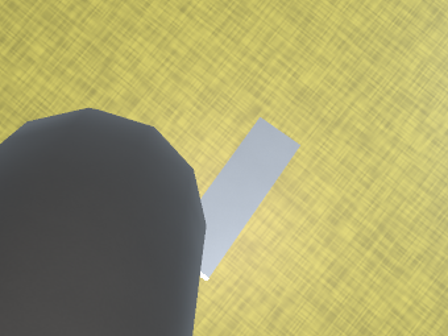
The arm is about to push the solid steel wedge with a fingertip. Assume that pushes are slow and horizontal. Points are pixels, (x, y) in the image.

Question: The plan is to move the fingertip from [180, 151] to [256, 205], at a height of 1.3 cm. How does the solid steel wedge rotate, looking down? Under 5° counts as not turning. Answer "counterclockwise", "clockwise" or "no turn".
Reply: clockwise
